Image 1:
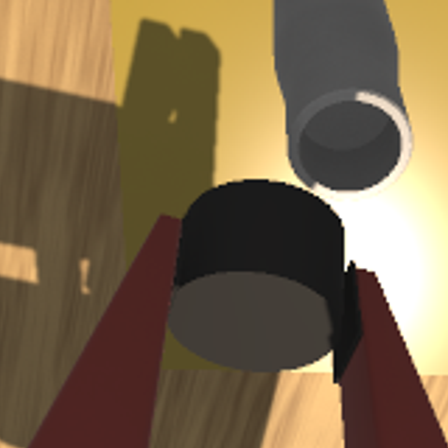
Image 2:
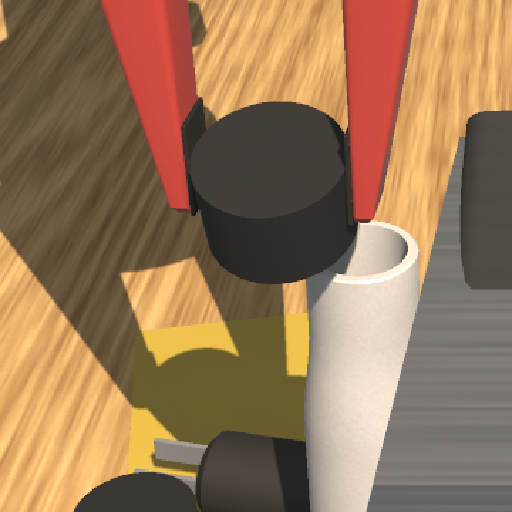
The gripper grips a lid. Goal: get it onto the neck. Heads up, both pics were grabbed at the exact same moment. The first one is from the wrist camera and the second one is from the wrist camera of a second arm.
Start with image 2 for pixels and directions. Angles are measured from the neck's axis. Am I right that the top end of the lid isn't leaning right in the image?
Yes
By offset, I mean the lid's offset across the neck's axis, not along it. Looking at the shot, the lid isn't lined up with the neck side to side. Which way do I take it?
Right
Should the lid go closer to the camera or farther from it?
Farther
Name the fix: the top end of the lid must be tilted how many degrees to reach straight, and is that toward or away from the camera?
18 degrees away from the camera
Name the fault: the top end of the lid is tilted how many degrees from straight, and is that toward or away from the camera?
18 degrees toward the camera
